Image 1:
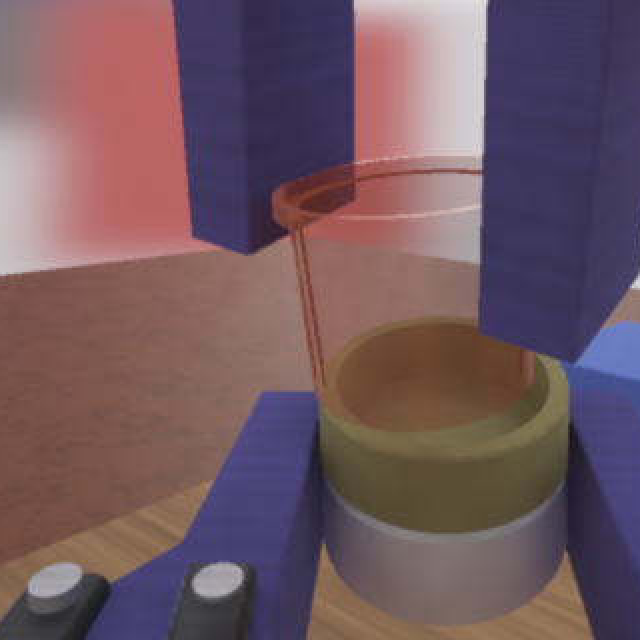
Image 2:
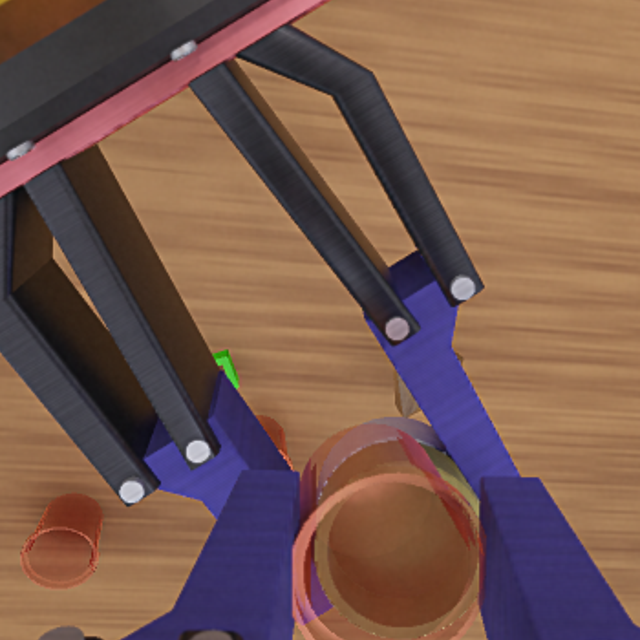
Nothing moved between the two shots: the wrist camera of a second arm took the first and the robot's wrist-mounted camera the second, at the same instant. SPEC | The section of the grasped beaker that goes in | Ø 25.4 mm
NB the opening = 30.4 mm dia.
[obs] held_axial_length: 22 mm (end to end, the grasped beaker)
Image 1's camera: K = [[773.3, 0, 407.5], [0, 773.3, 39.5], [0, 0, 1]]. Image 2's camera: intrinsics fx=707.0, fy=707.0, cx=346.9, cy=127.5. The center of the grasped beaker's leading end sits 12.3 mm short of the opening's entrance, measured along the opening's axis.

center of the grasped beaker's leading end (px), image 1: [423, 372]
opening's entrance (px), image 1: [442, 375]
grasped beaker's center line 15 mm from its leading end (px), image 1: [413, 245]
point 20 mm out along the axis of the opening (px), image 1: [441, 242]
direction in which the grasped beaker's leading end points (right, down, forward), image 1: [0.08, 1.00, 0.04]
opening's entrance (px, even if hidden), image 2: [403, 551]
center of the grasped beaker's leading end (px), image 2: [368, 491]
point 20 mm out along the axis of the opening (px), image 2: [414, 619]
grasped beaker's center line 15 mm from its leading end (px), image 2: [382, 543]
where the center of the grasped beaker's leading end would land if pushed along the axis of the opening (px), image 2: [365, 460]
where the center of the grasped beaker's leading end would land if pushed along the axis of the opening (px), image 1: [424, 468]
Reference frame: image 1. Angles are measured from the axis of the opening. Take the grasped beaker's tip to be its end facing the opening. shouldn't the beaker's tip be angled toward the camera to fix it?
no
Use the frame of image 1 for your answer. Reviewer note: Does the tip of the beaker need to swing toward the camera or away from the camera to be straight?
The tip needs to swing 6° away from the camera.
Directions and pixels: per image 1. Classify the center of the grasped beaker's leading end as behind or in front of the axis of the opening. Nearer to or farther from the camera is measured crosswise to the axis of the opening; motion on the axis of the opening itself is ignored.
in front
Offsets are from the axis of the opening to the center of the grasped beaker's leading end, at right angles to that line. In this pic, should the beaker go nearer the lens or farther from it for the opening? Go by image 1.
Farther
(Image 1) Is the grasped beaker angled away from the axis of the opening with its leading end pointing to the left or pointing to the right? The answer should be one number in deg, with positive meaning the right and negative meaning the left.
4
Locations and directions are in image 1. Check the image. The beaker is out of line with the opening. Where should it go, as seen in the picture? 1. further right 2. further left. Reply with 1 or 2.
1
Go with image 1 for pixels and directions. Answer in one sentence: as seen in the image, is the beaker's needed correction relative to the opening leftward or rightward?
Its needed correction is rightward.
